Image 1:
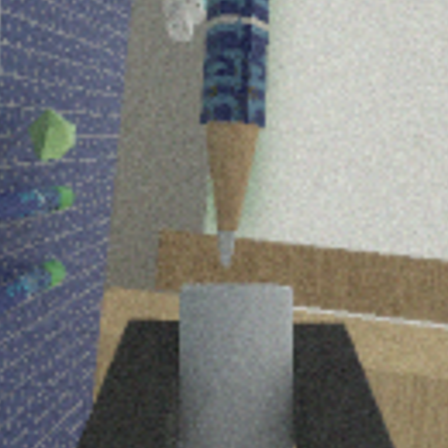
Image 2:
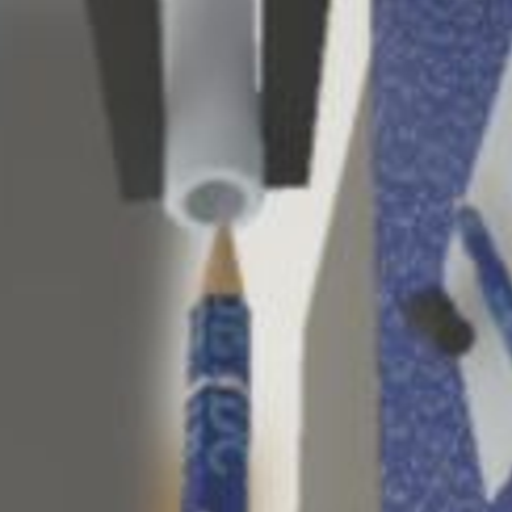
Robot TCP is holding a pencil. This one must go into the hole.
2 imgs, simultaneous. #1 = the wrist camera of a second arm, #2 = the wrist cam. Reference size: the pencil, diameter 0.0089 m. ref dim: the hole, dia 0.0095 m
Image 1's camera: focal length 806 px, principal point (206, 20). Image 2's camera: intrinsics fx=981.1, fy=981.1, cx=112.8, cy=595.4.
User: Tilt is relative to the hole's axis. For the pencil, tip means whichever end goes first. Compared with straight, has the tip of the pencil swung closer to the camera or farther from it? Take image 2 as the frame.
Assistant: farther

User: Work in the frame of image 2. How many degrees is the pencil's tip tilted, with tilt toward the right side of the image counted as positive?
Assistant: 3°

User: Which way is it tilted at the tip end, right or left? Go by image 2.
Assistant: right

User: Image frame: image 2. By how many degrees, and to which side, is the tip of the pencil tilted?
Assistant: 3° to the right

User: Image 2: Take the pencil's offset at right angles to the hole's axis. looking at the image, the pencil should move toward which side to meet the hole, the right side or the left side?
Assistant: the left side

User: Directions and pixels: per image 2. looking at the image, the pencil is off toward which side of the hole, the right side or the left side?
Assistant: the right side
